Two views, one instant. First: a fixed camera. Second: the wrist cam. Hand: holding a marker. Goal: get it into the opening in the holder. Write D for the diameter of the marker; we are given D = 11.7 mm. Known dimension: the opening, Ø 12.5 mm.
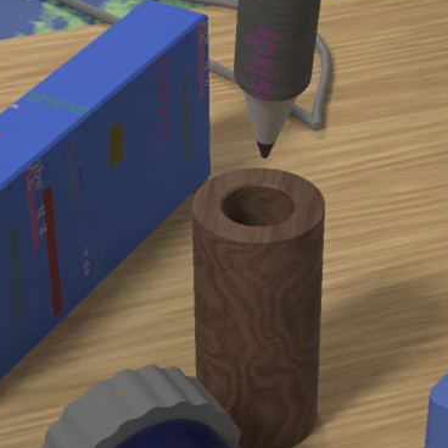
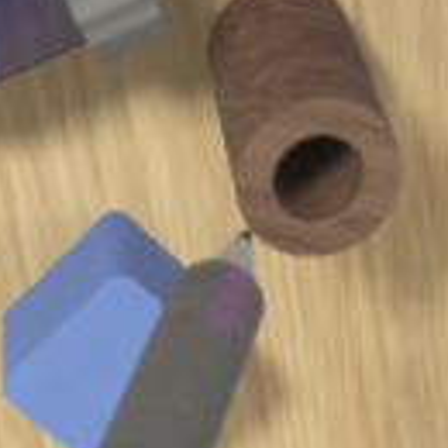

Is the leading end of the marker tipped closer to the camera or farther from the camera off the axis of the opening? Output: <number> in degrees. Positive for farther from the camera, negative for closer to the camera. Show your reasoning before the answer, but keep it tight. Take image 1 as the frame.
If it were straight, the marker would be seen about 58° from end-on
It's seen about 41° from end-on
Its back end leans 58 - 41 = 17° closer to the camera, so its leading end points farther from the camera
=> 17

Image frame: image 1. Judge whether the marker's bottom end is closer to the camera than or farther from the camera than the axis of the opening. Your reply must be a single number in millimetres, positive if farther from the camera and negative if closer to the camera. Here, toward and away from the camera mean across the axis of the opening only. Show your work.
Image 1: leading end at (264, 155), opening at (258, 204)
Image 2: leading end at (246, 233), opening at (318, 180)
Let g be the gap along the axis, d the offset away from image 1's camera, and s the offset to the right in image 1
s ≈ 0.9 mm
In image 1 it looks 7.7 mm out along the axis: 0.83 g + 0.56 d = 7.7
In image 2 it looks -10.6 mm across the axis (right is positive): 0.87 d - 0.49 s = -10.6
Solving: g = 17.2 mm, d = -11.7 mm
=> -11.7

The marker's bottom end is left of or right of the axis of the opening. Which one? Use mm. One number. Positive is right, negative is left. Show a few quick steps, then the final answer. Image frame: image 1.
Leading end at (264, 155), opening at (258, 204)
Gap along the axis ≈ 17.1 mm
Pushed straight in, it lands at (263, 244)
Its miss has a component of 5.6 px right
Scale that way ≈ 5.94 px/mm
Offset = 5.6 / 5.94 = 0.9 mm
=> 0.9

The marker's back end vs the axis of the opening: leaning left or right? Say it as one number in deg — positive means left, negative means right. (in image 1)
-3

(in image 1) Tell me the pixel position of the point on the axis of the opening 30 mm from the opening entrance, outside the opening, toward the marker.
(259, 47)

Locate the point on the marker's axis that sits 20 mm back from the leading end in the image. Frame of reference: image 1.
(273, 66)

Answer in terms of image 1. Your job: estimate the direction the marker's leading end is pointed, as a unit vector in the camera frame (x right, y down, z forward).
[-0.04, 0.56, 0.82]

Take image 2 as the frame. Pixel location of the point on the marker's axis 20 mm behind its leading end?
(215, 308)

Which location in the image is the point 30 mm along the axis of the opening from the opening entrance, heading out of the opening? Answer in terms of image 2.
(350, 284)

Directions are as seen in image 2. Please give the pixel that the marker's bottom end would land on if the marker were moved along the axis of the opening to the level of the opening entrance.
(233, 177)
